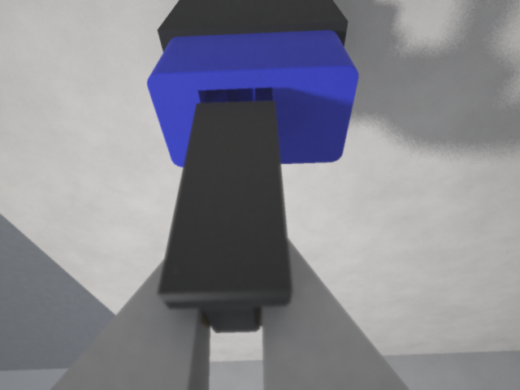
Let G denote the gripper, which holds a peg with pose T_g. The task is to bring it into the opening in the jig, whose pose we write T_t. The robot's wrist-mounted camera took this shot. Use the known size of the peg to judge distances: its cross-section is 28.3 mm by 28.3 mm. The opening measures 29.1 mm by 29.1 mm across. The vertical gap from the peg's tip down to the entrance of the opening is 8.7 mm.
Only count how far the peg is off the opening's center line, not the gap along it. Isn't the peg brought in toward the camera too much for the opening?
Yes
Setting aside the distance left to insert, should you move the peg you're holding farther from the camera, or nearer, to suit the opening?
Farther
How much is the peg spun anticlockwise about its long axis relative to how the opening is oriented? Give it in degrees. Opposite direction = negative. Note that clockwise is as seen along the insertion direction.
-1
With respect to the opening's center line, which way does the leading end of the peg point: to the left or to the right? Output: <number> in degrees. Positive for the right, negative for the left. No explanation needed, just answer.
-1
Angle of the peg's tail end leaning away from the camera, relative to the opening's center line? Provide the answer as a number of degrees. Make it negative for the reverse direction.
+5
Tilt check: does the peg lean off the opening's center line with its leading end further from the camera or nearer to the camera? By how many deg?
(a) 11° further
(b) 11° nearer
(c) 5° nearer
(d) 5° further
c
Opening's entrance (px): (238, 121)
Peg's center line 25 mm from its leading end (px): (237, 177)
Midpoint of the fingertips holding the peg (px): (235, 224)
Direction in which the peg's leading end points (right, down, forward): [-0.02, -0.78, 0.63]
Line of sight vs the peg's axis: 39°
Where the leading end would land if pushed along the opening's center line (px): (239, 119)
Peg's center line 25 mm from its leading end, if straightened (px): (235, 173)
